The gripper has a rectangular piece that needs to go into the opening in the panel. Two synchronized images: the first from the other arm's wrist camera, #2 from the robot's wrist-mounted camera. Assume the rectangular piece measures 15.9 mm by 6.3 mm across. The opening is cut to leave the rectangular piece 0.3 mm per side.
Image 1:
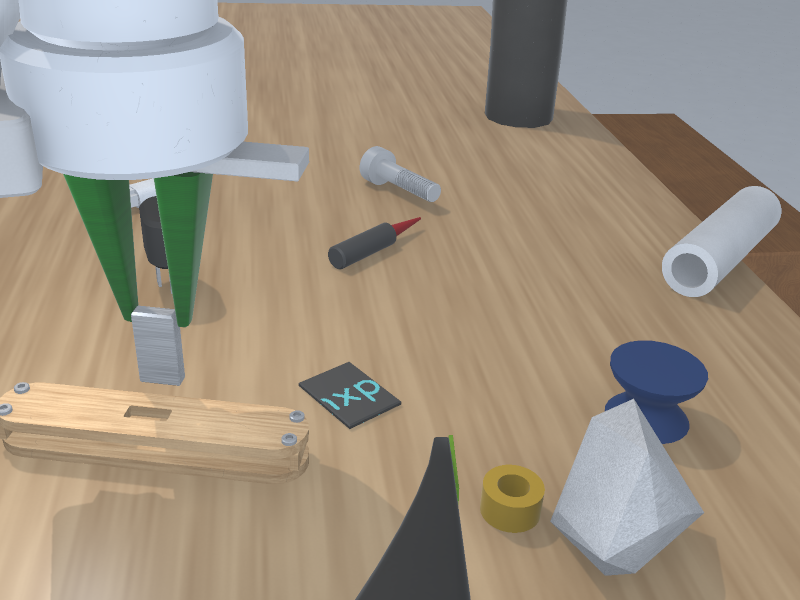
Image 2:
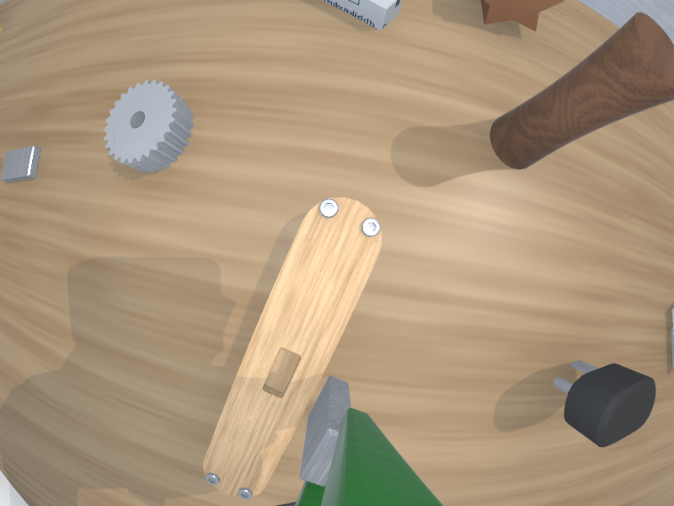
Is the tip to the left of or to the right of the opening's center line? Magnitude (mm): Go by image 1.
7 mm right
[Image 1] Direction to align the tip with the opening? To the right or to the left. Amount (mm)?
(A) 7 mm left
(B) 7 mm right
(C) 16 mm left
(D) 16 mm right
A
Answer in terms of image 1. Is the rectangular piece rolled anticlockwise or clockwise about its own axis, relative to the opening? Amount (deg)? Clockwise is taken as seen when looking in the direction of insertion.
1° clockwise
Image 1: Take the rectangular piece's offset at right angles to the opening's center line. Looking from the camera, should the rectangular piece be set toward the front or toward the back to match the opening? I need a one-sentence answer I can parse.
It should be set toward the front.
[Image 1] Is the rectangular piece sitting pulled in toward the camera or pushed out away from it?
Pushed out away from the camera, 14 mm.
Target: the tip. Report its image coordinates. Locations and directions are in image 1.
(162, 380)
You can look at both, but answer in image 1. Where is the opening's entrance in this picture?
(148, 413)
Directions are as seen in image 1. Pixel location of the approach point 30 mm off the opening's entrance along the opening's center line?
(138, 345)
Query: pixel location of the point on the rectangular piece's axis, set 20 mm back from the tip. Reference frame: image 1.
(157, 336)
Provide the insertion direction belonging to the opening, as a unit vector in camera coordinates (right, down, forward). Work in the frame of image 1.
[-0.04, 0.86, 0.51]
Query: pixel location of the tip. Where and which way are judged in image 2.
(328, 399)
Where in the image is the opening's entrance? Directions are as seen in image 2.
(281, 373)
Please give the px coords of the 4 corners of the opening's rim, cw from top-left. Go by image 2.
(280, 346), (301, 355), (281, 399), (261, 390)
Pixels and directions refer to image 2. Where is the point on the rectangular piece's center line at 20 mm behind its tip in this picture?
(327, 434)
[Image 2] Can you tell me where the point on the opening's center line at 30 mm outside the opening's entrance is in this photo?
(261, 422)
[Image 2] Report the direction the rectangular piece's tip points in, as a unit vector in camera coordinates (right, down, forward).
[-0.01, -0.01, 1.00]
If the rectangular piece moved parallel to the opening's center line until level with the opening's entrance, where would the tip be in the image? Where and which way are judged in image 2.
(328, 394)
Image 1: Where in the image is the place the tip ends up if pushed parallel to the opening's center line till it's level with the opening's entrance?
(163, 387)
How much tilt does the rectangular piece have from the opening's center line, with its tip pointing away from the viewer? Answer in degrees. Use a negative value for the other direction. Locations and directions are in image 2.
0
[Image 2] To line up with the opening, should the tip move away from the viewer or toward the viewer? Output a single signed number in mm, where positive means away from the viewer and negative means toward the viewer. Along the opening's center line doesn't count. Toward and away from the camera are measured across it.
-4
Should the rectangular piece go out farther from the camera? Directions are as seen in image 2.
No
